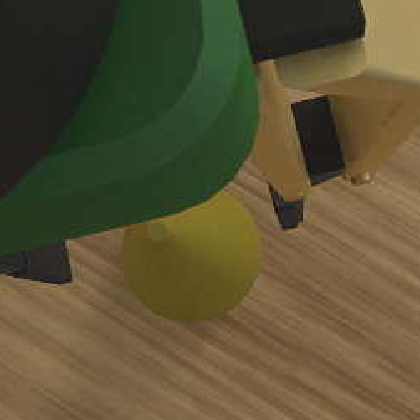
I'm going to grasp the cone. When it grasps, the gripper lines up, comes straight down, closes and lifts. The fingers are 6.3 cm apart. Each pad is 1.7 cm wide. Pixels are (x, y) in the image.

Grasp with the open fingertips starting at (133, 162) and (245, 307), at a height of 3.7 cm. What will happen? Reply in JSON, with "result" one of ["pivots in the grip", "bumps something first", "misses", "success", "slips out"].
{"result": "success"}
